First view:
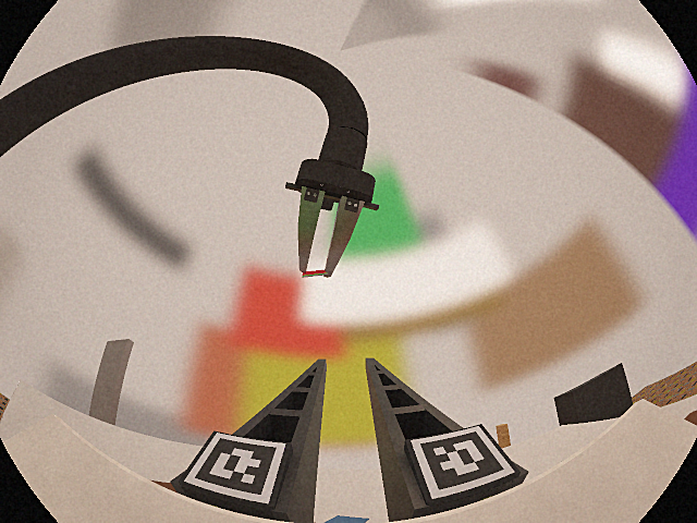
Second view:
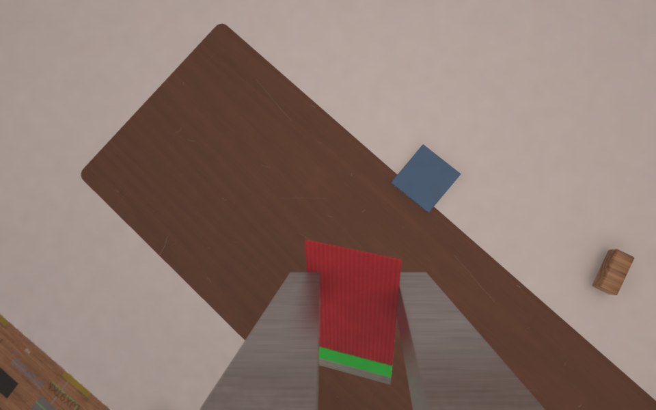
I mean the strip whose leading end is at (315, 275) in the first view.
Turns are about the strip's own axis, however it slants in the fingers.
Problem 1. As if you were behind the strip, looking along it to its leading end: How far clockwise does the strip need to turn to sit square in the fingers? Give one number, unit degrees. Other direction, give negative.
-19

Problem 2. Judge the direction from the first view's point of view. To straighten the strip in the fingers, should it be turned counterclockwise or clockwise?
Clockwise

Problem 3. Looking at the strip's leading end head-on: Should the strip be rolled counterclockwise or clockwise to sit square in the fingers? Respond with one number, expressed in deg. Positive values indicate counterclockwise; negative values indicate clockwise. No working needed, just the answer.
-19

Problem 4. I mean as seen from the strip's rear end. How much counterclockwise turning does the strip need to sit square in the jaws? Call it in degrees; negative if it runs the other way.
19
